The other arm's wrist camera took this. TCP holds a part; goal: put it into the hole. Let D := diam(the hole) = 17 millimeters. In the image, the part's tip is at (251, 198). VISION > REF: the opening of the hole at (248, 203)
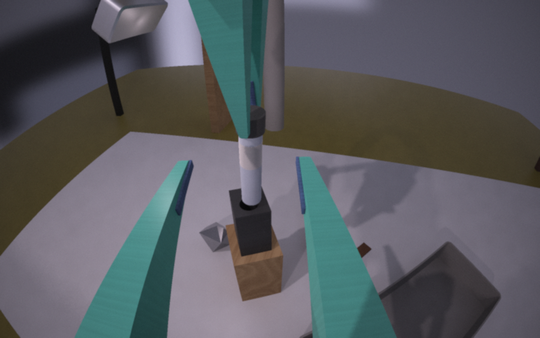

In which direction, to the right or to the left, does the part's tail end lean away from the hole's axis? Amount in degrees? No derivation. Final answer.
right, 2 degrees
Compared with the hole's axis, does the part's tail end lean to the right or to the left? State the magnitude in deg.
right, 2 degrees
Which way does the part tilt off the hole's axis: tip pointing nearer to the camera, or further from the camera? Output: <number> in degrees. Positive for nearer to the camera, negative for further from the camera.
-8
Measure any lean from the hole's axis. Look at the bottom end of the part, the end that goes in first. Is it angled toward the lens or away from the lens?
away
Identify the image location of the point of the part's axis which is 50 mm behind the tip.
(250, 153)
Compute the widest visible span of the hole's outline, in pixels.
19 px
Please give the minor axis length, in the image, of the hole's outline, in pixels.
13 px
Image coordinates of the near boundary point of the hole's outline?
(249, 210)
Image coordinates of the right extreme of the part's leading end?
(260, 198)
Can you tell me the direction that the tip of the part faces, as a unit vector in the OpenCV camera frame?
[-0.04, 0.73, 0.68]
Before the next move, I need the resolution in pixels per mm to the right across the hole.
1.1
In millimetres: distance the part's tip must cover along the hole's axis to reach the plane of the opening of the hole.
6 mm
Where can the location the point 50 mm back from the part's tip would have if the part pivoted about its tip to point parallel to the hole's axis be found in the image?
(247, 148)
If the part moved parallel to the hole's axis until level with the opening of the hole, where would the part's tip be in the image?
(251, 203)
